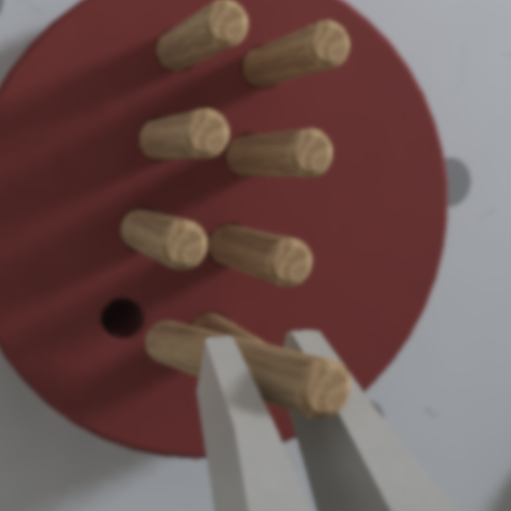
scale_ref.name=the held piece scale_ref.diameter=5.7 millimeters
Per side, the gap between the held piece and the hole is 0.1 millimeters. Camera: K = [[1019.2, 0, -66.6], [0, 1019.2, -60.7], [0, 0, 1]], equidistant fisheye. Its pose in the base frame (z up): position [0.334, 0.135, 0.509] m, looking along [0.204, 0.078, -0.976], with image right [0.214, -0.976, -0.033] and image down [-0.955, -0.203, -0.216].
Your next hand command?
Swing the held piece's tail end 7° to the left and 4° toward the bottom of the picture, pivoting on its leading end. Move the held piece 4.5 mm to the left and 2.0 mm toward the top of the picture. Then guide it straight in.
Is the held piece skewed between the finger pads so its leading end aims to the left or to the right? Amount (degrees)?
7° left
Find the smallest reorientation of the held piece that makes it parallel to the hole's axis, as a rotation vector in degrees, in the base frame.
[-6, -5, 0]
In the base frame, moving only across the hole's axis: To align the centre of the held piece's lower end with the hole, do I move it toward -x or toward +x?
+x
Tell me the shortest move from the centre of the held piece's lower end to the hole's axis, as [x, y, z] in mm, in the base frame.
[1.0, 4.8, 0.0]
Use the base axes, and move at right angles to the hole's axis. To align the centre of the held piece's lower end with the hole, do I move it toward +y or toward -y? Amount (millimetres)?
4.8 mm +y
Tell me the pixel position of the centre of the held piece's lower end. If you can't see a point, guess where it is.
(164, 340)
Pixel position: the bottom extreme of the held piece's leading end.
(164, 355)
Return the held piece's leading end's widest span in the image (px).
30
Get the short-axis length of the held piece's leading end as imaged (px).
28
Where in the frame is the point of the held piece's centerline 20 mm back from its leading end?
(217, 357)
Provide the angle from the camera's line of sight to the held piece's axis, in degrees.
19
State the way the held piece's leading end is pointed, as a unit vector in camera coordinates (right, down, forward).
[-0.09, 0.28, 0.96]
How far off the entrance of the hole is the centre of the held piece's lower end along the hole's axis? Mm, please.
Hard to tell when looking along the axis: about 0 to 12 mm. A look from the side would settle it.
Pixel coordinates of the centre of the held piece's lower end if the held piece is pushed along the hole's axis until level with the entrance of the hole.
(154, 331)
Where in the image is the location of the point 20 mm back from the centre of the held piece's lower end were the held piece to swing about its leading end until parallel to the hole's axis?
(196, 369)
